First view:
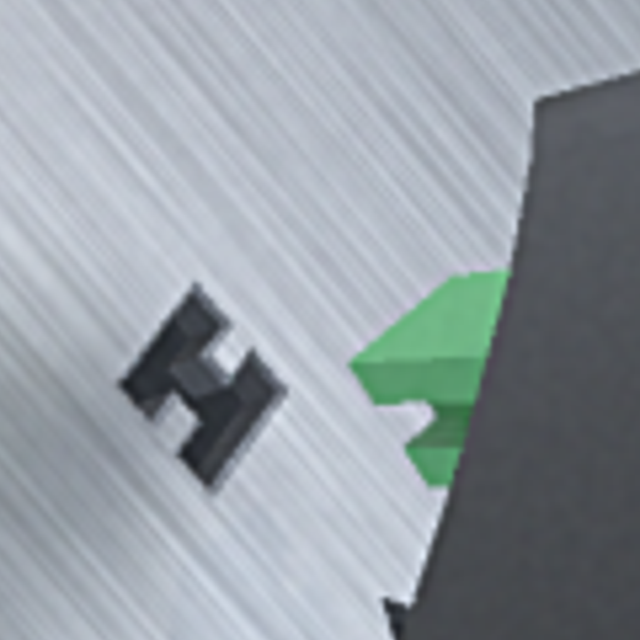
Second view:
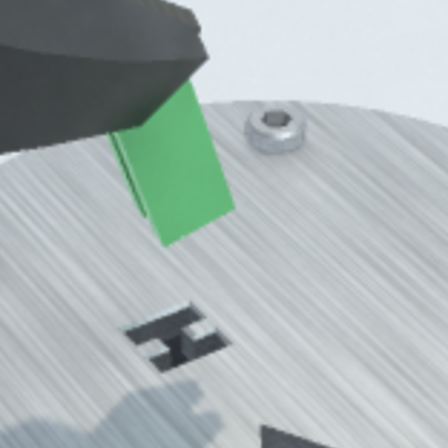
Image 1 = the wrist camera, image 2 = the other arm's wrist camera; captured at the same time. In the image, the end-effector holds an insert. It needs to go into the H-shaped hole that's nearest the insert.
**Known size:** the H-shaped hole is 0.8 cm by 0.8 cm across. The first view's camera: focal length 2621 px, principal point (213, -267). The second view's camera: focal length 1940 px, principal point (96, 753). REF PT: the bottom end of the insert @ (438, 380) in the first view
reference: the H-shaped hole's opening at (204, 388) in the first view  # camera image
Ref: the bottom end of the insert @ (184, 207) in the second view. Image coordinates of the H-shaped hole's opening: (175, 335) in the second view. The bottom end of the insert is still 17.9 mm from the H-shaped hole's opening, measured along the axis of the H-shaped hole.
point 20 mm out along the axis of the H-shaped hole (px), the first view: (430, 314)
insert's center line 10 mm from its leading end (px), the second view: (153, 126)
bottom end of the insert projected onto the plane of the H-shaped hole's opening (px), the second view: (187, 355)
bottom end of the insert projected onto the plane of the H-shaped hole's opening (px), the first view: (235, 440)
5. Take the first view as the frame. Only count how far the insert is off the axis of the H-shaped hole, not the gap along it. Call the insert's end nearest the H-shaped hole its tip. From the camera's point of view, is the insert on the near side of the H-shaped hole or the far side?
The far side.
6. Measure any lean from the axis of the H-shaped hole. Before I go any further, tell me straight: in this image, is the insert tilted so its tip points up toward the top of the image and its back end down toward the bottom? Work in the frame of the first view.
Yes
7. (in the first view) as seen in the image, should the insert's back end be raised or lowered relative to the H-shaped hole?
it should be raised.
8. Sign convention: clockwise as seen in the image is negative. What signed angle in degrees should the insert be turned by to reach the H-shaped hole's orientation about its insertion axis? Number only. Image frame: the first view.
8
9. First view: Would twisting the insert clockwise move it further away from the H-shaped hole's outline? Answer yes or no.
Yes
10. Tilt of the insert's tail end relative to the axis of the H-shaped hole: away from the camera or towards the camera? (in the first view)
towards
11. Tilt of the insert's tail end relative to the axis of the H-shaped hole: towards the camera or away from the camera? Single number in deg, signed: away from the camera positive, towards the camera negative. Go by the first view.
-16
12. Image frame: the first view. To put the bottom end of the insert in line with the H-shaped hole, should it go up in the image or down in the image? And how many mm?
up, 3 mm
